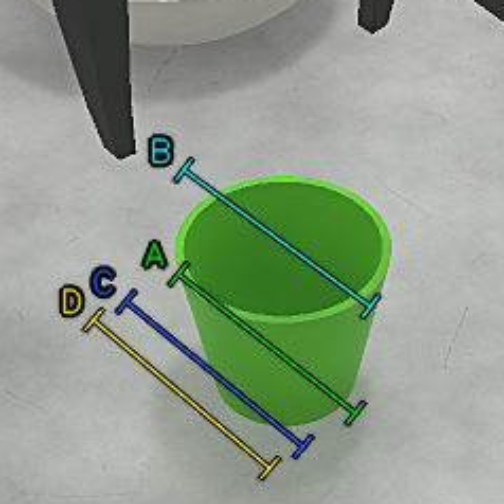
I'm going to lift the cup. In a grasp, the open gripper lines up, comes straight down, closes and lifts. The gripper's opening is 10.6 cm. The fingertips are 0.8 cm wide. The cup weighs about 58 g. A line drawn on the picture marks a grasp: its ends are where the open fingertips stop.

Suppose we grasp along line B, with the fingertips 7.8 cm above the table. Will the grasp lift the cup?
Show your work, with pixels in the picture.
Open fingertips: (183, 169) and (370, 306)
Way in: clear.
Between the pads: nothing. They close 0.7 cm short of it.
Answer: No.
